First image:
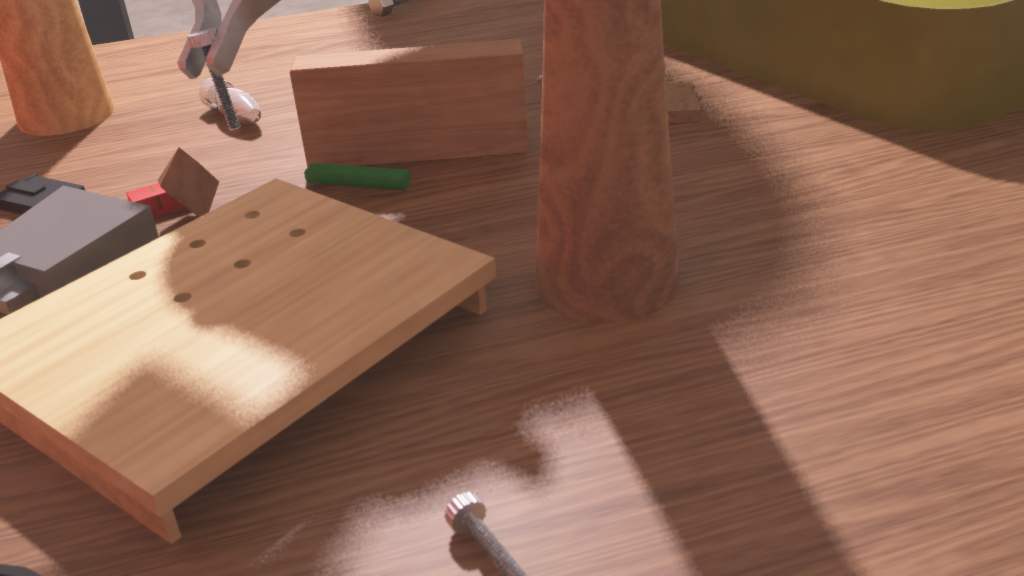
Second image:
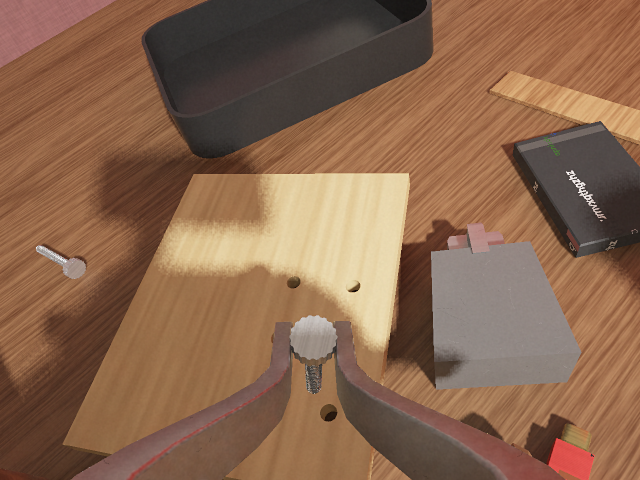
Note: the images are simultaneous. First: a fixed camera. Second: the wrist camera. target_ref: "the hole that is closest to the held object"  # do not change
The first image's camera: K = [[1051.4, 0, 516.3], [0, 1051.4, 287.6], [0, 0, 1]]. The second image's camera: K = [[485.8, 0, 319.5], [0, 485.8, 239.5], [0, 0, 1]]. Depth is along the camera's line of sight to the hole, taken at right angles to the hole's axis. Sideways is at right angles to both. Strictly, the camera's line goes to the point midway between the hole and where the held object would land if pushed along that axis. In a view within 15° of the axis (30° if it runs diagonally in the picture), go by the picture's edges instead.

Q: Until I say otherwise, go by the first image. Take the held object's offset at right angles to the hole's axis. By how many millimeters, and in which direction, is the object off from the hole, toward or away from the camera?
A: 4 mm away from the camera
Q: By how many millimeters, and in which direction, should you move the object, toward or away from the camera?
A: 4 mm toward the camera
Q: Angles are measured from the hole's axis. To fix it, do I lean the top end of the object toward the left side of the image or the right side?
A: Right side
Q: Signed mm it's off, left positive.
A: -1 mm
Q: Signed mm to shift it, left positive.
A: 1 mm
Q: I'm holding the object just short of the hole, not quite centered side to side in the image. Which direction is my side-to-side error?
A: Rightward.
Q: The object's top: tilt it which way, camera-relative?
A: Toward the camera.
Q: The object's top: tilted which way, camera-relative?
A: Away from the camera.
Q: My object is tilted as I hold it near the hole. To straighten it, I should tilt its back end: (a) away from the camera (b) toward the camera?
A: b
